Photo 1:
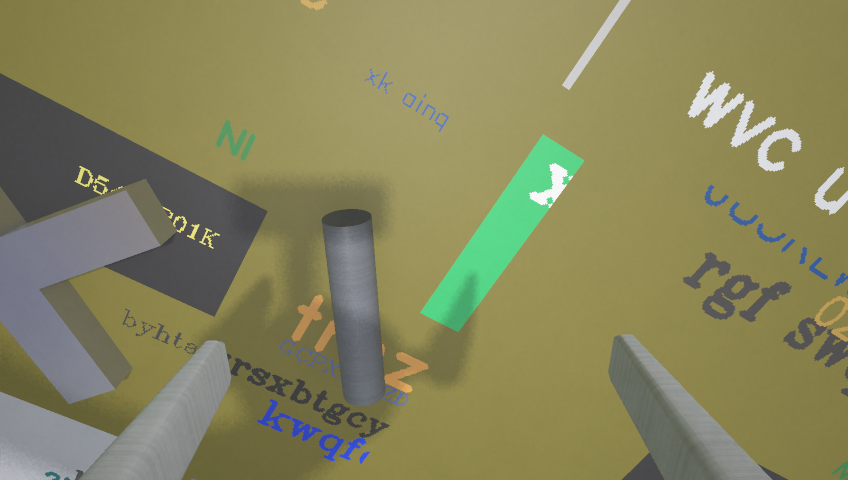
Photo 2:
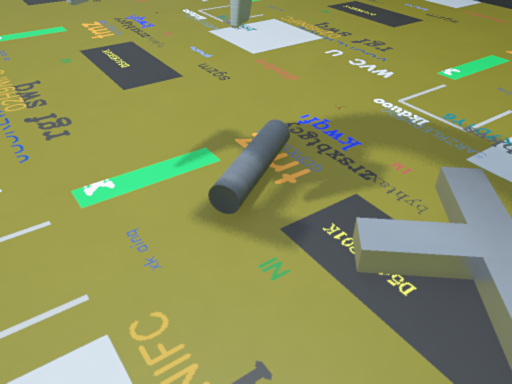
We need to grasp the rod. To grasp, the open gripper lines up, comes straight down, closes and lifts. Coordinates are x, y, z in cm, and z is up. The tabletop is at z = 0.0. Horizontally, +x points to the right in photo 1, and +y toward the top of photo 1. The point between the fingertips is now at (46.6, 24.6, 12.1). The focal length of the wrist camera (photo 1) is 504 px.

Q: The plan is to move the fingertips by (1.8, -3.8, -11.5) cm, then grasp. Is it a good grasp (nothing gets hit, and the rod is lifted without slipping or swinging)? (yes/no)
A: no
